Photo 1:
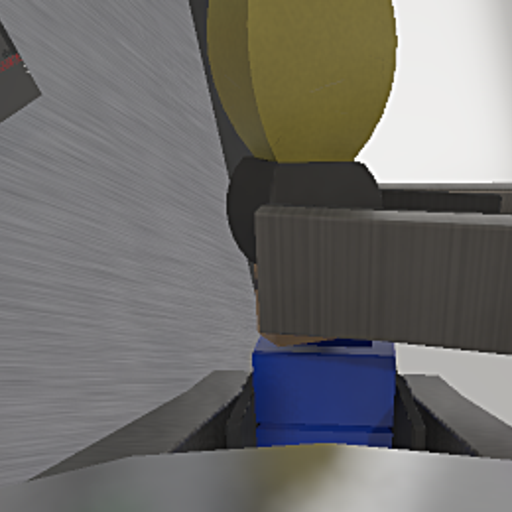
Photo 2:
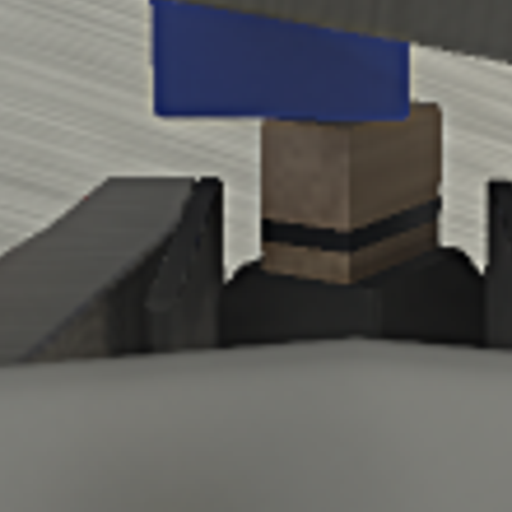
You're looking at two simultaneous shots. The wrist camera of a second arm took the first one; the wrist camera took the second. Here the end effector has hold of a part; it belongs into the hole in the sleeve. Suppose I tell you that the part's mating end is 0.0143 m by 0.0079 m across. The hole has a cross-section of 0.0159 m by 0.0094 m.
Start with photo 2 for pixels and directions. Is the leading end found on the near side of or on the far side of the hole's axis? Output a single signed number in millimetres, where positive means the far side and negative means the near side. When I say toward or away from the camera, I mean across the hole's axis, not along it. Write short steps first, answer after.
Photo 2: leading end at (353, 110), hole at (288, 93)
Photo 1: leading end at (306, 335), hole at (327, 338)
Let g be the gap along the axis, d the offset away from photo 2's camera, and s the offset to the right in photo 2
s ≈ 5.0 mm
In photo 2 it looks 1.3 mm out along the axis: 0.99 g - 0.16 d = 1.3
In photo 1 it looks -3.5 mm across the axis (right is positive): -1.0 d - 0.08 s = -3.5
Solving: g = 1.8 mm, d = 3.1 mm
Answer: 3.1

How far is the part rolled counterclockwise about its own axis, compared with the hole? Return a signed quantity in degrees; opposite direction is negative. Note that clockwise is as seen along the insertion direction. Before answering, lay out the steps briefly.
Across its leading end, its midline runs from (313, 106) to (395, 115)
Matched to the hole, that would run from (305, 110) to (401, 111)
So it's rolled about 31° counterclockwise
Answer: 31

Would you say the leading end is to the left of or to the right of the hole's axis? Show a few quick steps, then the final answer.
Leading end at (353, 110), hole at (288, 93)
Gap along the axis ≈ 1.8 mm
Pushed straight in, it lands at (353, 87)
Its miss has a component of 65.1 px right
Scale that way ≈ 13.13 px/mm
Offset = 65.1 / 13.13 = 5.0 mm
Answer: right

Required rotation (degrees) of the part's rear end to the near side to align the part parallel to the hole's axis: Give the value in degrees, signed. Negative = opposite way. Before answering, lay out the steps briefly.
Leading end at (353, 110)
10 mm back along its center line: (353, 235)
If it were straight, that would be at (353, 235)
The difference has a component of 0.0 px to the far side
At about 3.0 px/mm, that's 0.0 / 3.0 = 0.0 mm
Its rear end leans asin(0.0 / 10) = 0° that way
Answer: 0

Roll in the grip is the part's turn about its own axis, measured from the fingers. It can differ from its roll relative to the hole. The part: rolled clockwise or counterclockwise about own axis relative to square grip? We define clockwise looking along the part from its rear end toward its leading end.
counterclockwise
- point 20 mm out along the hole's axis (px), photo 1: (327, 219)
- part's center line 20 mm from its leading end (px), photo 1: (304, 210)
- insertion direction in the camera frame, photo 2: [0.02, -0.95, -0.31]
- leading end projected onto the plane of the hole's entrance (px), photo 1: (306, 346)
